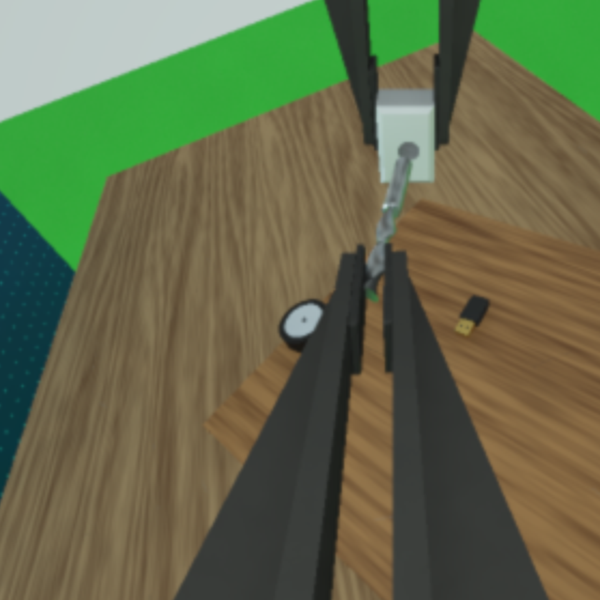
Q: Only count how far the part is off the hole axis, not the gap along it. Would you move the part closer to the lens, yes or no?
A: No
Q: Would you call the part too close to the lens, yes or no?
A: Yes
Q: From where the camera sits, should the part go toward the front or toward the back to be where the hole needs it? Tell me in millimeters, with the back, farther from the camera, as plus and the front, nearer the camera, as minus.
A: +2.9 mm
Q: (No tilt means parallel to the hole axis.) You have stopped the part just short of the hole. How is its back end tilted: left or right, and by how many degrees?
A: Left, 6.3°
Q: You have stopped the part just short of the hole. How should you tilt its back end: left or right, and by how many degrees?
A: Right, 6.3°
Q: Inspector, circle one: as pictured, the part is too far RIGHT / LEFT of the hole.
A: Left
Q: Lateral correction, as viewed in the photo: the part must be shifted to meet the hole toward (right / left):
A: Right
